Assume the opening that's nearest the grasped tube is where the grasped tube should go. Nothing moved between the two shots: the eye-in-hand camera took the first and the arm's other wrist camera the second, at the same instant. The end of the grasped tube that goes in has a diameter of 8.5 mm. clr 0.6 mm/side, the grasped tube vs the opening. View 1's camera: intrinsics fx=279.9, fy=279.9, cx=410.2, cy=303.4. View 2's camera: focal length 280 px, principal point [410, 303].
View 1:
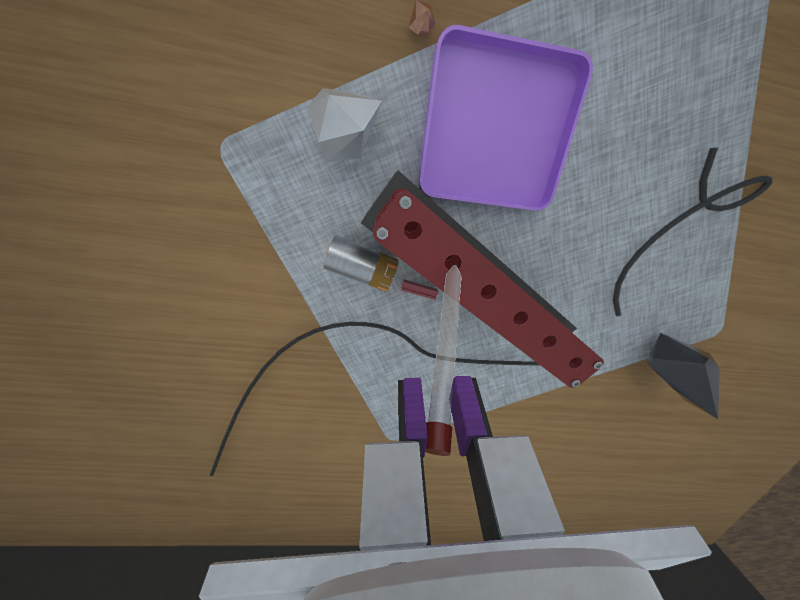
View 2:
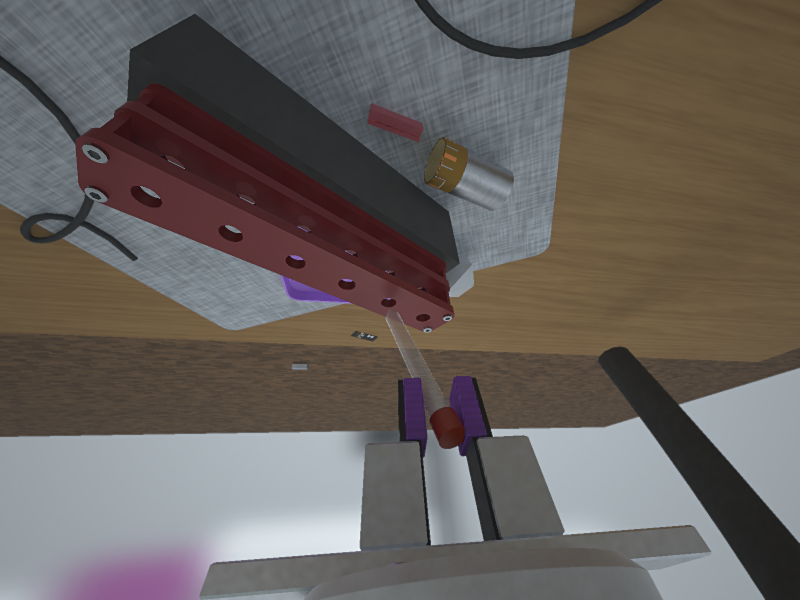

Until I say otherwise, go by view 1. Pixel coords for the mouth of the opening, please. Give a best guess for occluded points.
[453, 263]
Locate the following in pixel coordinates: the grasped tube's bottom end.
[454, 266]
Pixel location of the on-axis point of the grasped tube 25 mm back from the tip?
[451, 300]
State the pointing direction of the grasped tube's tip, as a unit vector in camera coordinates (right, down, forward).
[0.16, -0.78, 0.60]
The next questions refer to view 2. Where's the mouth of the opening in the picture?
[388, 303]
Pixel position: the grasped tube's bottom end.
[389, 311]
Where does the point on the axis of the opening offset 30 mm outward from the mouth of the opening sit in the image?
[389, 345]
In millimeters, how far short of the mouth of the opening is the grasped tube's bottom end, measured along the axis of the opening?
6.3 mm
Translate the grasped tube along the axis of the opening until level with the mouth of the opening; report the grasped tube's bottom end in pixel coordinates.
[389, 303]
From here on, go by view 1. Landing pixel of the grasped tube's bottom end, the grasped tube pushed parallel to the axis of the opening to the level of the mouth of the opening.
[452, 263]
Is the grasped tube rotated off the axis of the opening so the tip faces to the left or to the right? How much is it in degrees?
13° right
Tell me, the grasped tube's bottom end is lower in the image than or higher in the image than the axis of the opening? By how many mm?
0.0 mm
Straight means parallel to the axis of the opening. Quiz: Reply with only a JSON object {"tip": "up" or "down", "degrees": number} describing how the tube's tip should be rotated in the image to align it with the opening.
{"tip": "down", "degrees": 27}
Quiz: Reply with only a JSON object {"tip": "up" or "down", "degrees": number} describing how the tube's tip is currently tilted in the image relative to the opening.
{"tip": "up", "degrees": 27}
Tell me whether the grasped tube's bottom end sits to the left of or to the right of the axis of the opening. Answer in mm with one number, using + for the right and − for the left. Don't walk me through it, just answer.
-0.5
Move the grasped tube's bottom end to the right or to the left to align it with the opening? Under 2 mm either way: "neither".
neither
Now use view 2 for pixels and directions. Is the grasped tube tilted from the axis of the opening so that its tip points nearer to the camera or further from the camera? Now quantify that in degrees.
28° further
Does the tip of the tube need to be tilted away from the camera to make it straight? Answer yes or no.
no
